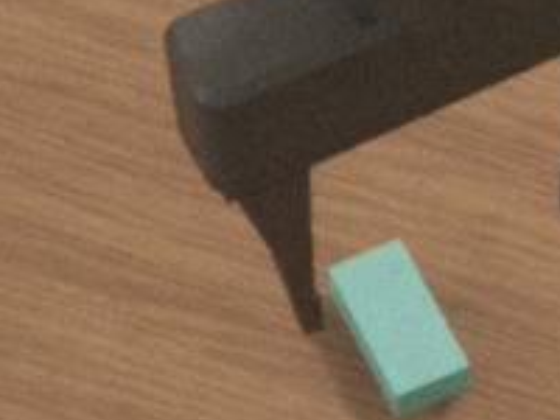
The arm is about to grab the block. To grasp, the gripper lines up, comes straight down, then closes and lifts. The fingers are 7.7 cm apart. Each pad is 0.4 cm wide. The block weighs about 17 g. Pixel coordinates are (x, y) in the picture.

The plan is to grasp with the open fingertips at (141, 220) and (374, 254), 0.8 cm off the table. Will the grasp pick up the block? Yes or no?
No
